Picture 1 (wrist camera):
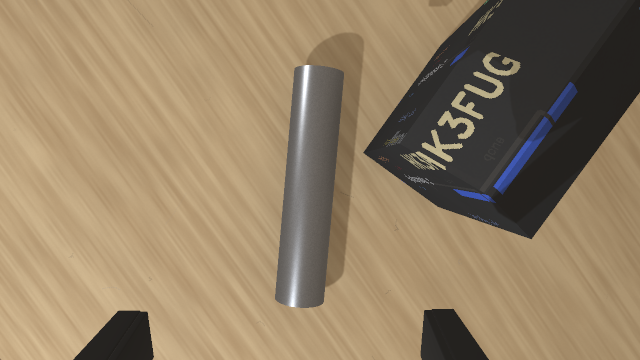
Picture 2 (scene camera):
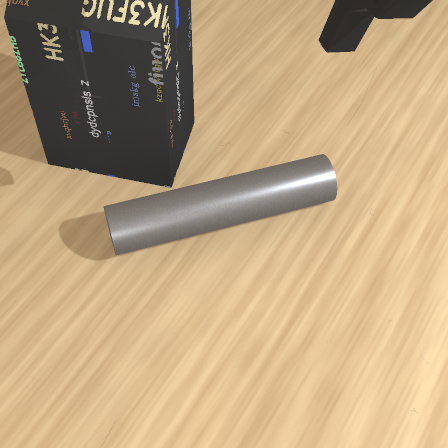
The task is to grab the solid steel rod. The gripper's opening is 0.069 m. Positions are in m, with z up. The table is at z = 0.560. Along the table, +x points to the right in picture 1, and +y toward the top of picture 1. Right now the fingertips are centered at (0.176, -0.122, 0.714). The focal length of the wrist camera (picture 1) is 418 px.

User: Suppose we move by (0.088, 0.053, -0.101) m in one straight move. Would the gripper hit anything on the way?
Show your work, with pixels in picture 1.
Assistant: Path of the gripper's tip: (287, 333) to (480, 144)
Height above the table: 0.154 m to 0.054 m
After 0.049 m, a finger hits the carton at (513, 220).
Answer: Yes

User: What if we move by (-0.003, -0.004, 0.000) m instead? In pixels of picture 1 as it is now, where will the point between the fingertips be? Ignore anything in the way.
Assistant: (276, 349)

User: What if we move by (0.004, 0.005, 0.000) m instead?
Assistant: (302, 313)

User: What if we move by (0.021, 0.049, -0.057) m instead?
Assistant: (351, 149)

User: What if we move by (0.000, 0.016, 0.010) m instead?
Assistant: (283, 280)

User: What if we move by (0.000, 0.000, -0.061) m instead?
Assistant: (297, 272)
